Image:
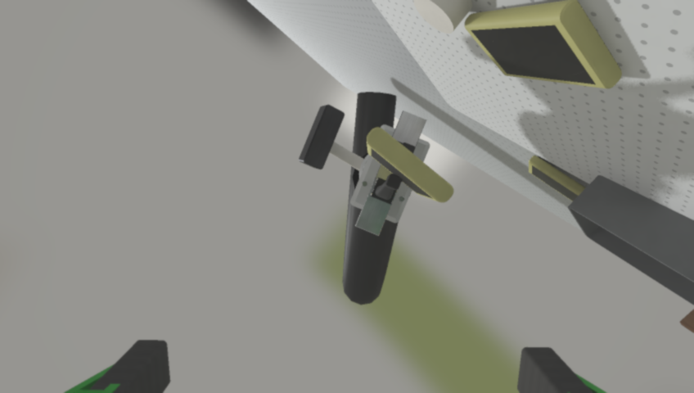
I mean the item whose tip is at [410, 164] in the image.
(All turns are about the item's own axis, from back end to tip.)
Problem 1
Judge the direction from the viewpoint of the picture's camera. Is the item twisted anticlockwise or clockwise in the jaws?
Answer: clockwise
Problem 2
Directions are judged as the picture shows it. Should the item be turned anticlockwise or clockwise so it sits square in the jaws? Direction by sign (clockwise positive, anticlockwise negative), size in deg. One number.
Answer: -17
